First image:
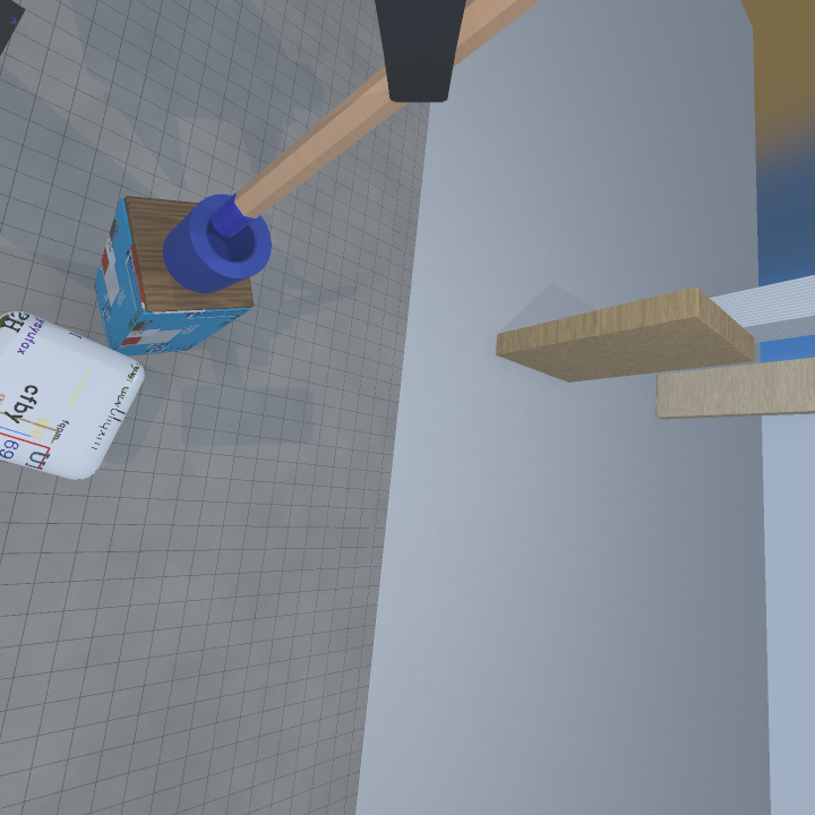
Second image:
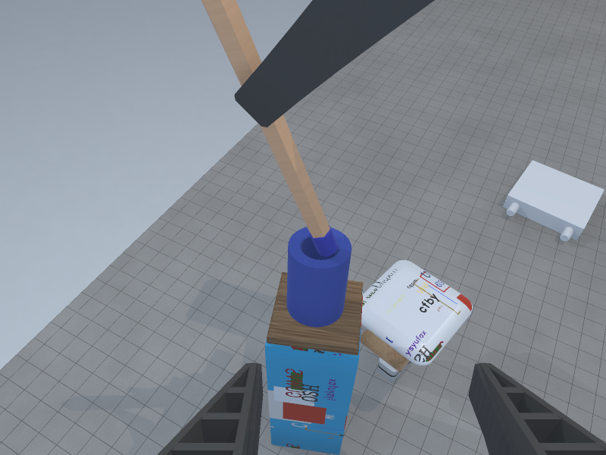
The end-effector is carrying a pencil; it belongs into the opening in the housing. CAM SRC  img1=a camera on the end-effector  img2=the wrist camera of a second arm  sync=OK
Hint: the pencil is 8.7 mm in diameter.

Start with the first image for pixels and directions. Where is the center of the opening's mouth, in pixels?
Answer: [232, 237]
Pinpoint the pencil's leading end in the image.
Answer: [221, 225]
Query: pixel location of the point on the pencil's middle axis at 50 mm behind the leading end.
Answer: [329, 138]
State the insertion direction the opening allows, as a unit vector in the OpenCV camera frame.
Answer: [-0.64, -0.06, 0.76]
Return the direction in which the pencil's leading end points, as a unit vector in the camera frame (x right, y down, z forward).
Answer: [-0.79, 0.22, 0.56]
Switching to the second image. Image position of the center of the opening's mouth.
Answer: [319, 246]
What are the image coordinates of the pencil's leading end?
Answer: [328, 249]
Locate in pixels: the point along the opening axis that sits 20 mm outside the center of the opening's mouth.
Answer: [322, 208]
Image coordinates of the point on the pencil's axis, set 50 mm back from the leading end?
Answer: [291, 165]
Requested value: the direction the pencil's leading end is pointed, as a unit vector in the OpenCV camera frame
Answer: [0.29, 0.60, 0.75]
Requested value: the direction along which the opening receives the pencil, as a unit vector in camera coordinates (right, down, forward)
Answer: [-0.04, 0.76, 0.64]
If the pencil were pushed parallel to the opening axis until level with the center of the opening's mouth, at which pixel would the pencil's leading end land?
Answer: [327, 251]
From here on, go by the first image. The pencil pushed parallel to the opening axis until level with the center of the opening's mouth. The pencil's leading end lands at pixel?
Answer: [220, 226]
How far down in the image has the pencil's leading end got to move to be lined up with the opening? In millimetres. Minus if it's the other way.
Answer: 3
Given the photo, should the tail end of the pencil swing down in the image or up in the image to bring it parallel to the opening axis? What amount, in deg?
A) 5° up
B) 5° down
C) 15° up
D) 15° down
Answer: D
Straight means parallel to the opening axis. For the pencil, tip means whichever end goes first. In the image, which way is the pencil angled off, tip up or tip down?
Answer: Tip down
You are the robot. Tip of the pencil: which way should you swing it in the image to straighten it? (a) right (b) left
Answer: a
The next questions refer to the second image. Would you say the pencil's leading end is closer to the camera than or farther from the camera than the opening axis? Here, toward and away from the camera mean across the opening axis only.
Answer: closer
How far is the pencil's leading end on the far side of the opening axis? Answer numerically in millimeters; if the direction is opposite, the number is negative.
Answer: -3
